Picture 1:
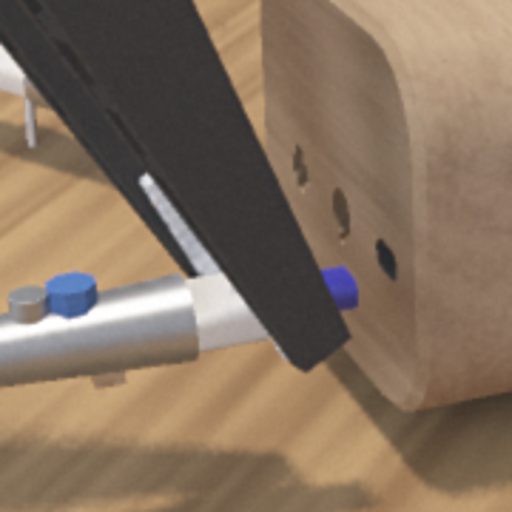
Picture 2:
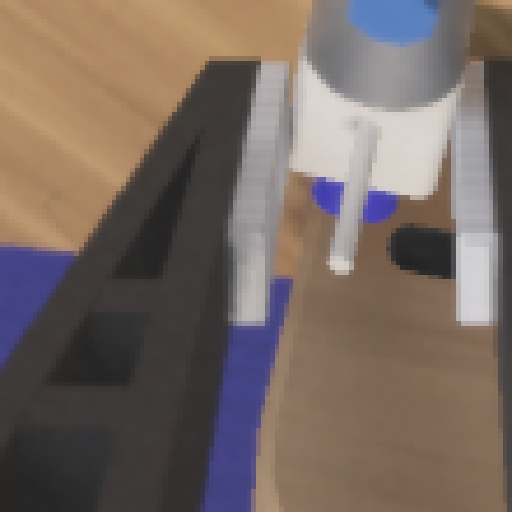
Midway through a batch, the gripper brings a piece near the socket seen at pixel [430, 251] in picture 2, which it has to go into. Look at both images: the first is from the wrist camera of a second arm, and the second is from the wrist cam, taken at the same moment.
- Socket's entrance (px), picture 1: x=386, y=259
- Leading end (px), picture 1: x=350, y=286
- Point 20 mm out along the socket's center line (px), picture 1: x=209, y=292
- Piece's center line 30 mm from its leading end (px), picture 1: x=68, y=338
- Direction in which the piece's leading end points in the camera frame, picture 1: [0.95, -0.15, 0.28]
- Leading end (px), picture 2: x=354, y=197
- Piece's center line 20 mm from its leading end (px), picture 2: x=389, y=28
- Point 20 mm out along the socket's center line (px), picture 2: x=457, y=98
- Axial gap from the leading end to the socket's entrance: 6 mm
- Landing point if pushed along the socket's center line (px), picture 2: x=349, y=242
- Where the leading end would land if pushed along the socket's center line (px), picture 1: x=406, y=276
